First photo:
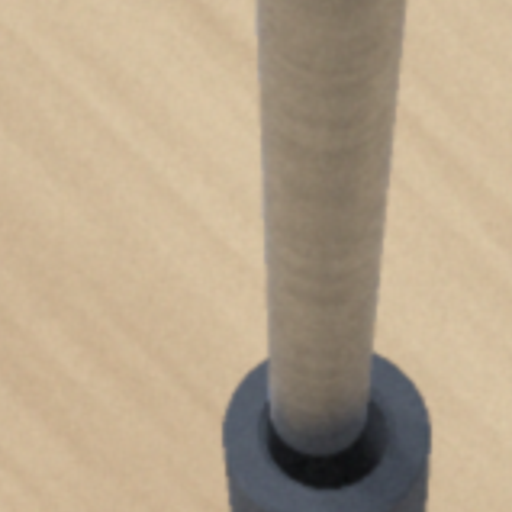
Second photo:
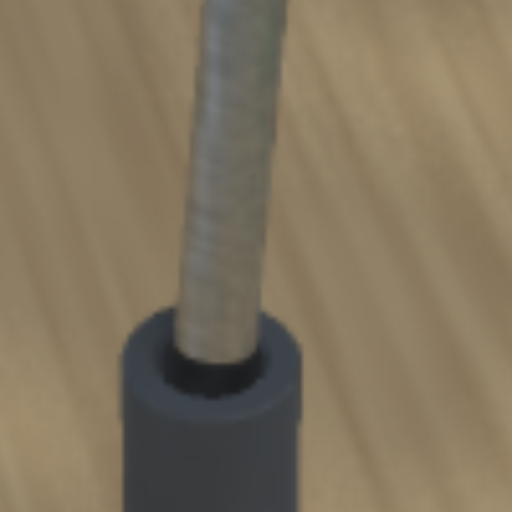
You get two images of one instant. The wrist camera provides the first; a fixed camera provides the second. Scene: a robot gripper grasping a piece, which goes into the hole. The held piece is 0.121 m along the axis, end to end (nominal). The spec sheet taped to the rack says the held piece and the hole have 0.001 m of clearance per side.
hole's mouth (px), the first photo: [326, 430]
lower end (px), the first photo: [318, 408]
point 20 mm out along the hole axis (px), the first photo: [323, 275]
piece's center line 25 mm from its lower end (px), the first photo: [322, 272]
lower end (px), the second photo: [215, 341]
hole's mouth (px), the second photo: [211, 357]
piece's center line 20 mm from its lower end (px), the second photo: [232, 140]
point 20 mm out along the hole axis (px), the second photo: [212, 182]
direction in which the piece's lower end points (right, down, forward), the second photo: [-0.08, 0.85, 0.51]
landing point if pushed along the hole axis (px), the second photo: [215, 362]
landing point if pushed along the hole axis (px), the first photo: [319, 425]
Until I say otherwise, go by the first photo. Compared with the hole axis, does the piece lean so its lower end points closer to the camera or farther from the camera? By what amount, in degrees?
12 degrees farther
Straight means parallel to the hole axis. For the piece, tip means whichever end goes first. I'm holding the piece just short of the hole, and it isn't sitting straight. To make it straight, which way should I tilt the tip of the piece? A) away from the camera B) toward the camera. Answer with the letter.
B
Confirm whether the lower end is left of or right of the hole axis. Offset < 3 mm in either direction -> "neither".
neither
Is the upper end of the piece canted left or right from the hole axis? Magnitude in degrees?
1 degree right
